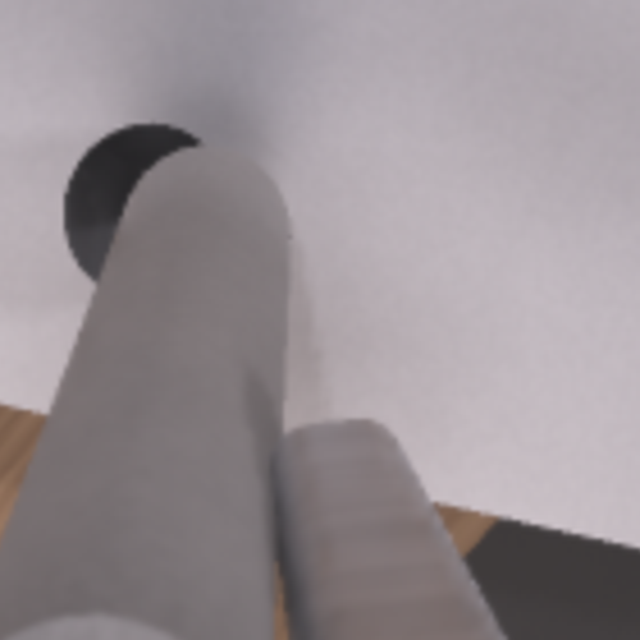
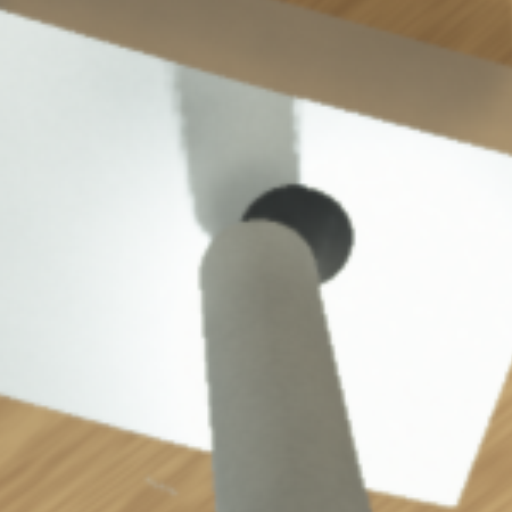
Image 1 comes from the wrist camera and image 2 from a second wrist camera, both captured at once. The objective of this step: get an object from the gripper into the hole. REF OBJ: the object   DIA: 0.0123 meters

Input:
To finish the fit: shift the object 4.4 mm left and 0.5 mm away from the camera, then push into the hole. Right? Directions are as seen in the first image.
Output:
Not yet. Swing the object's rear end 3 deg right and 3 deg away from the camera, pivoting on its leading end. Then make that move, and slide it straight in.
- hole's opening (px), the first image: [147, 212]
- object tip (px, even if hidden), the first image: [207, 231]
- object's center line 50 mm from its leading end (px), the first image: [160, 462]
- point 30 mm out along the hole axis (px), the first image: [140, 349]
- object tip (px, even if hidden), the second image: [256, 266]
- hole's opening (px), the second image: [296, 238]
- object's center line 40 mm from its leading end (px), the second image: [288, 484]
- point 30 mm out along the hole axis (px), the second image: [307, 364]
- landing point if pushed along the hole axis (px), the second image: [255, 240]
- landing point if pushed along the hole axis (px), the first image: [206, 204]
